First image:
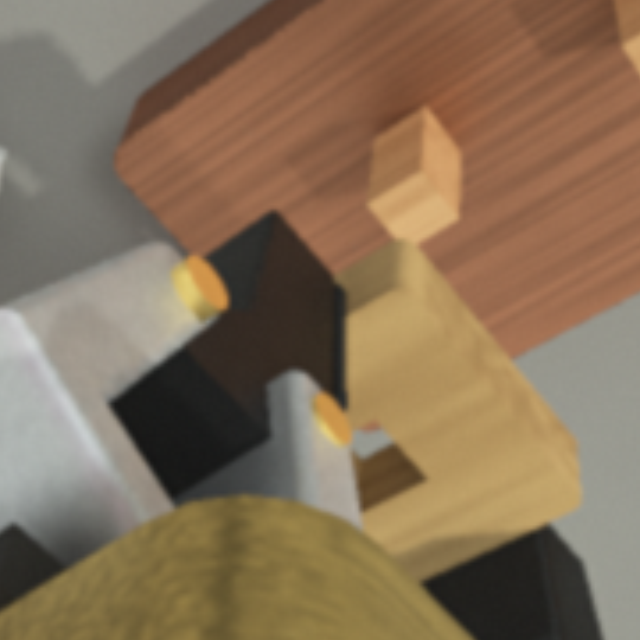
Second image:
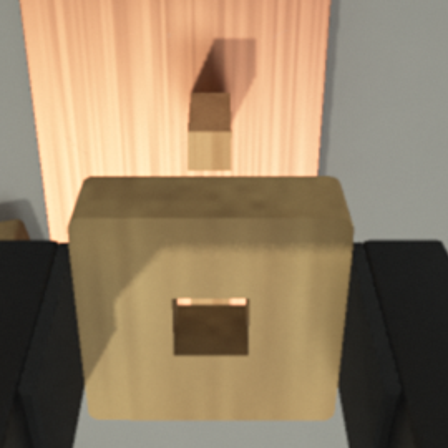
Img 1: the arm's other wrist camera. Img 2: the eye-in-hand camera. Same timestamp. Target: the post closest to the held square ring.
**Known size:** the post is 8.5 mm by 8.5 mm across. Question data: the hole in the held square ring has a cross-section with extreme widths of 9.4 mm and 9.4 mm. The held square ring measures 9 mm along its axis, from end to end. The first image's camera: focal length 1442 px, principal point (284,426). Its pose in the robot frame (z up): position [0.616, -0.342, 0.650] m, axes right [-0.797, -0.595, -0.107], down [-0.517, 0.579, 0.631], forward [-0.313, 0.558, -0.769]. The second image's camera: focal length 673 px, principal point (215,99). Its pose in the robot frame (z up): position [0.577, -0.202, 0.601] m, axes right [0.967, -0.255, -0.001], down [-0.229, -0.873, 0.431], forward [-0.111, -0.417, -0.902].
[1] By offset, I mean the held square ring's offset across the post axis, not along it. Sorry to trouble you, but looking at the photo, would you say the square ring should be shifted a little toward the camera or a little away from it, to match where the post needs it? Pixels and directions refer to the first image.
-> toward
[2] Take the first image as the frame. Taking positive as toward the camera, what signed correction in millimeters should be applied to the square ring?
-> +2 mm
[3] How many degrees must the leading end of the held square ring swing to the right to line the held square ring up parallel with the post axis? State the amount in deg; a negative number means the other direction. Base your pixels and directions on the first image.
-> 0
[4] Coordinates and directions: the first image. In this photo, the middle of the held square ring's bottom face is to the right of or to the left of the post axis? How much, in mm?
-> 3 mm left
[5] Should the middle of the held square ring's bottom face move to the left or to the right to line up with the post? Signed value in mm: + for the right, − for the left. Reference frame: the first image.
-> 3
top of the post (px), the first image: (412,211)
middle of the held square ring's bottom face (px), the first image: (370,413)
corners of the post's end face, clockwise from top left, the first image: (366,204), (421,170), (459,218), (405,250)
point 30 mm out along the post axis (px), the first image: (402,349)
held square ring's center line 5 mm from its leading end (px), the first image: (367,442)
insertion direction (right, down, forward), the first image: [0.11, -0.63, 0.77]
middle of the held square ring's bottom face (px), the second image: (211,277)
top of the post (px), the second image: (209,151)
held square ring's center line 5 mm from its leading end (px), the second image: (211,303)
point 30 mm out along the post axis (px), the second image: (207,251)
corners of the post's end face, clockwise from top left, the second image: (187,132), (231,132), (231,170), (187,170)
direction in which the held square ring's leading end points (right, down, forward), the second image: [0.00, -0.43, 0.90]
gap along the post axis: 40 mm
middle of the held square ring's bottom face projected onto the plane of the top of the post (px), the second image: (213,136)
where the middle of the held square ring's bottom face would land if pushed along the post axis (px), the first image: (389,220)
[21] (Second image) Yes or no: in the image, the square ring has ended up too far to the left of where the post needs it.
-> No
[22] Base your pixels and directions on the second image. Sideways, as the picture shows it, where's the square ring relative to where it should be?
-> Too far right
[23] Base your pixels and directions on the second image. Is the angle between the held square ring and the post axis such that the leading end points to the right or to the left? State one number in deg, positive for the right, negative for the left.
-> 0
